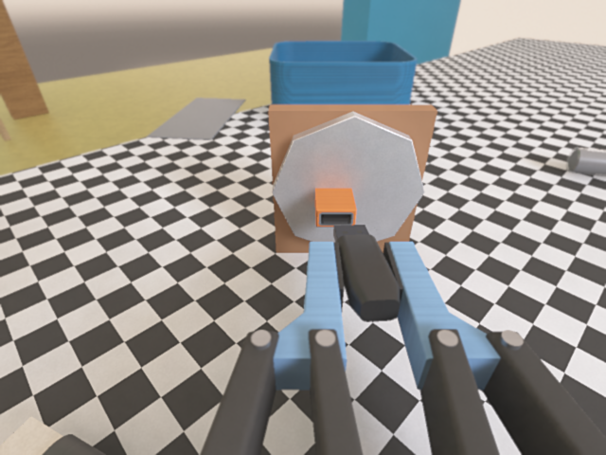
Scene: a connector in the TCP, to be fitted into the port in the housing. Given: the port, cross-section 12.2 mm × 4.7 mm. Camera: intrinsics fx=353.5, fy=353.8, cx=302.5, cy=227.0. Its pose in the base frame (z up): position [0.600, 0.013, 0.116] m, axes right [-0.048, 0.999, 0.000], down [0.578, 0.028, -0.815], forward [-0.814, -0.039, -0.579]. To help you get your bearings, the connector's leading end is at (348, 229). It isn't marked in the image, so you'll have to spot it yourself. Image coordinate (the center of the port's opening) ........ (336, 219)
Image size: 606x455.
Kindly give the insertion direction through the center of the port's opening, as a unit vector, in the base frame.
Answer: [-1.00, -0.05, 0.00]
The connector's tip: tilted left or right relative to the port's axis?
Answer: Left
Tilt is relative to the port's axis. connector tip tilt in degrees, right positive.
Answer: -5.3
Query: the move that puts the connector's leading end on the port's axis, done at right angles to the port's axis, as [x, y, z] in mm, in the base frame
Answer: [0.2, -4.3, -0.3]
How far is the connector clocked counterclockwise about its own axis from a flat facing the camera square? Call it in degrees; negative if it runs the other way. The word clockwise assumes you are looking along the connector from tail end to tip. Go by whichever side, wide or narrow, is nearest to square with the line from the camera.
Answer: -21.3
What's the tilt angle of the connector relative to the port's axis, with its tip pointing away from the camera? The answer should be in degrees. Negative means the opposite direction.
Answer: 5.8
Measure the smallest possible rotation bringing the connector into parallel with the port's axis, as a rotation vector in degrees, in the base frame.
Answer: [0, 7, -4]
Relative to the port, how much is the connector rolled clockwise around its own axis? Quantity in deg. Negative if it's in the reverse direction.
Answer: 0.0
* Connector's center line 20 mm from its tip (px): (360, 259)
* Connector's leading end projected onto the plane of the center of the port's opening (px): (346, 218)
